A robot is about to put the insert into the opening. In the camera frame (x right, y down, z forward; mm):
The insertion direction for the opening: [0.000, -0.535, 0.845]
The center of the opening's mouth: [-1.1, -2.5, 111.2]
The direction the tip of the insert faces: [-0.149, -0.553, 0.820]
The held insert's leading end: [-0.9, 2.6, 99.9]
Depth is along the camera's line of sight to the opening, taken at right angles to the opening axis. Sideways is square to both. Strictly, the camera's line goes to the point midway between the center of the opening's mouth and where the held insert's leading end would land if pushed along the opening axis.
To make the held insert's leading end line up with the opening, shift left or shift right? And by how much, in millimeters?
0 mm
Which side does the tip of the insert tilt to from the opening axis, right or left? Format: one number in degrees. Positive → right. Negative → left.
-9
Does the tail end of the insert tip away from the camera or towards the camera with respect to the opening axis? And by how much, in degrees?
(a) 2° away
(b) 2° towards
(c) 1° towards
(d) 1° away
a
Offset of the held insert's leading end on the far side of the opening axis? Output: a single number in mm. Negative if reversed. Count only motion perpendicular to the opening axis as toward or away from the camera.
-2
